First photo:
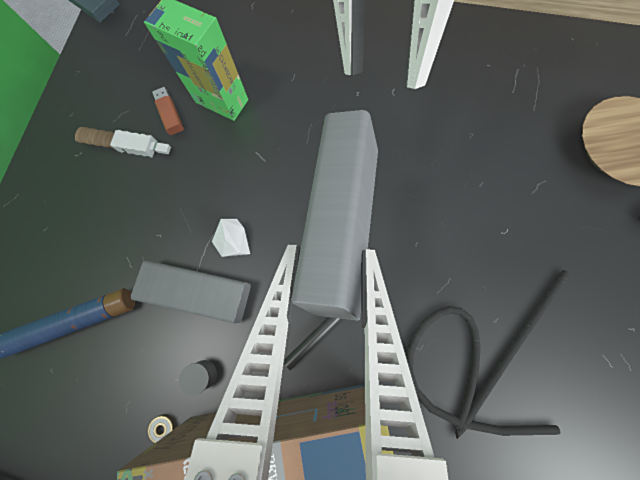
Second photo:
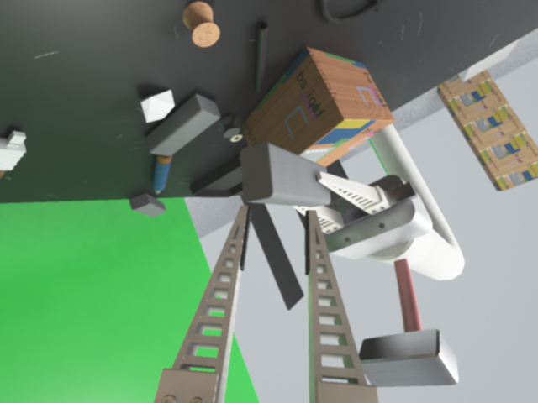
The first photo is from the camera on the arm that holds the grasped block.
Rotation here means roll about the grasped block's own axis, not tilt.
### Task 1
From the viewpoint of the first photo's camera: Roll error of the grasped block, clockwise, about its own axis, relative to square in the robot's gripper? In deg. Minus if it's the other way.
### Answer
-17
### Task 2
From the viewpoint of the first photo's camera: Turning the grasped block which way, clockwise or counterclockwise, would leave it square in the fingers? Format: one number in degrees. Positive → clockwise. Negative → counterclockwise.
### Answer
17
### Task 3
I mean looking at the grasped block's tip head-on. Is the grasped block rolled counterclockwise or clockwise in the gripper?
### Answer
Clockwise
